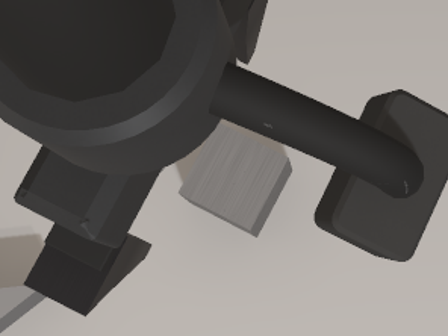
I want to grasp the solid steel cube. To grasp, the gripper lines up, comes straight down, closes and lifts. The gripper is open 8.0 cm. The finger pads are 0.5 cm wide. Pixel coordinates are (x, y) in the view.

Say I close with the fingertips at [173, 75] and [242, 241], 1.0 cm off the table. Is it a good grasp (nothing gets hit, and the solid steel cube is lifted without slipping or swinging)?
No
